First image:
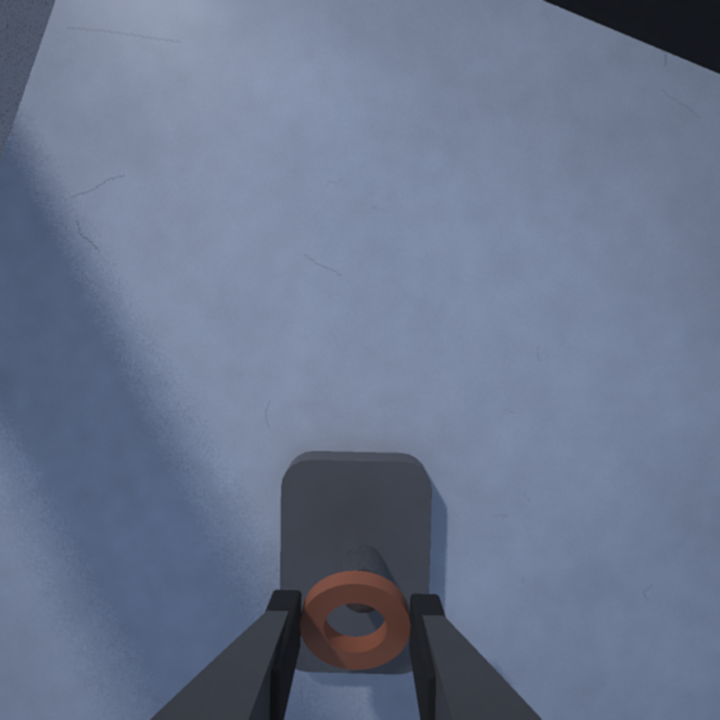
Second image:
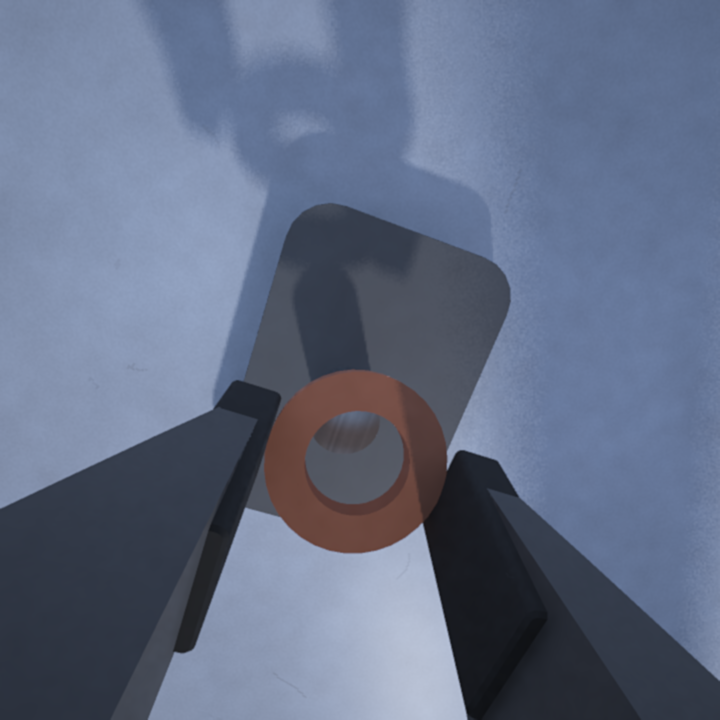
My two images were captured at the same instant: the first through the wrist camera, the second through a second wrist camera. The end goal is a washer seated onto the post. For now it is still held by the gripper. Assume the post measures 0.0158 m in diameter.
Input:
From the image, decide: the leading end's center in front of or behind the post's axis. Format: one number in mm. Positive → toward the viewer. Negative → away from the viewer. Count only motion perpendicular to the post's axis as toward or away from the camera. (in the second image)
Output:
-1.4

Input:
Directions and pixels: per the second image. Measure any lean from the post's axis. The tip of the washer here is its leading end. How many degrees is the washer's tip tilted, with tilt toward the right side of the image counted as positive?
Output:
-4.5°

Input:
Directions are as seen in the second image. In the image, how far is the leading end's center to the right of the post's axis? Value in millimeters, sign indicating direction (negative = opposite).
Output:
1.9

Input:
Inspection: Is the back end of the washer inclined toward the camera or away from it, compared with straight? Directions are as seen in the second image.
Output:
The back end is inclined 12.6° toward the camera.

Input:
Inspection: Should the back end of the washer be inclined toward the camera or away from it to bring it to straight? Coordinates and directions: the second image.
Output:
The back end should be inclined 12.6° away from the camera.
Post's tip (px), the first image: (362,591)
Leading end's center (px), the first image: (355,613)
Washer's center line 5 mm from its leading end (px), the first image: (355,627)
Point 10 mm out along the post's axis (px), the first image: (362,609)
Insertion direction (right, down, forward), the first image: [0.01, -0.06, 1.00]
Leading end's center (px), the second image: (355,455)
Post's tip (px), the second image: (344,422)
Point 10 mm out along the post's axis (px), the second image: (345,442)
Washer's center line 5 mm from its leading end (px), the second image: (357,463)
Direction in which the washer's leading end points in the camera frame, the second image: [-0.11, -0.05, 0.99]
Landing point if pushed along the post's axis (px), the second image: (353,427)
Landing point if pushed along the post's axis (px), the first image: (356,589)
